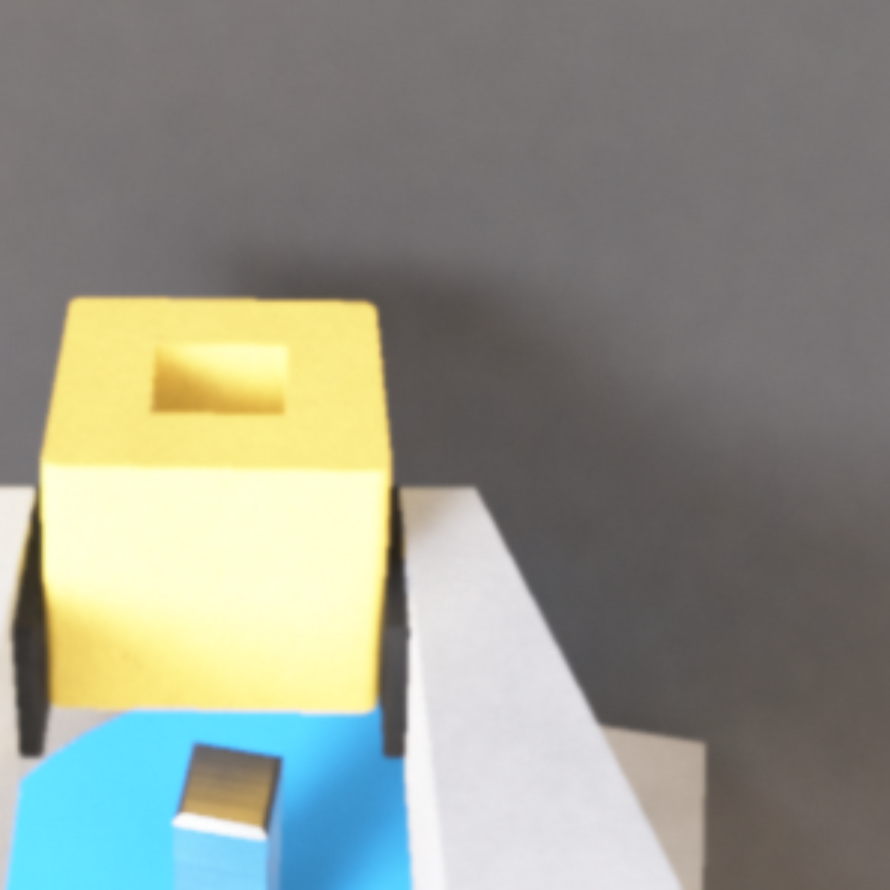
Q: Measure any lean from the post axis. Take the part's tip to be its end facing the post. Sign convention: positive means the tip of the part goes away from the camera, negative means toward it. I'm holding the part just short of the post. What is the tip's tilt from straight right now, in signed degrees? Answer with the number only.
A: -17

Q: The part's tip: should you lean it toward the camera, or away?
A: away

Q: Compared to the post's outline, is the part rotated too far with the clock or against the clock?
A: against

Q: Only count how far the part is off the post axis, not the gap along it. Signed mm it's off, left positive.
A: 1 mm

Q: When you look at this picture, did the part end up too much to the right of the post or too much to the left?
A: left

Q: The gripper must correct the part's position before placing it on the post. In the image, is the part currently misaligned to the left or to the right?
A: To the left
